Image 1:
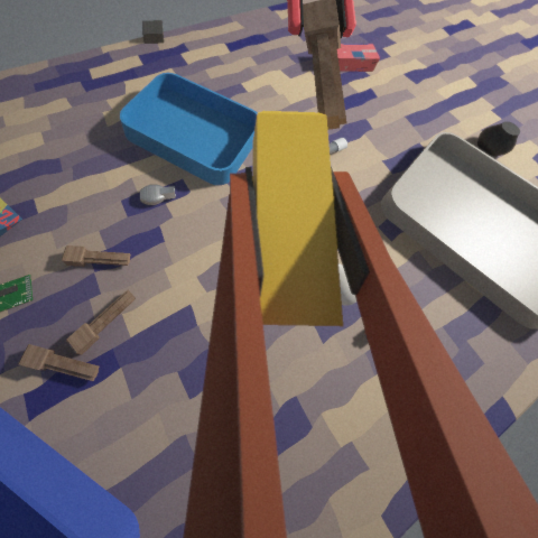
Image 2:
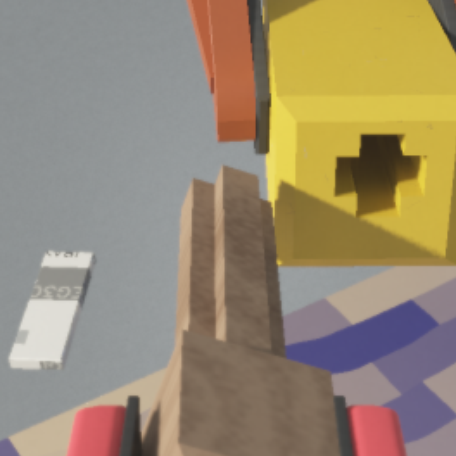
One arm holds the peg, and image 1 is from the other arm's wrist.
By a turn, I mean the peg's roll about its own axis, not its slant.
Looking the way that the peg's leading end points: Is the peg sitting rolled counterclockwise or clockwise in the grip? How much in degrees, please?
19.6° clockwise
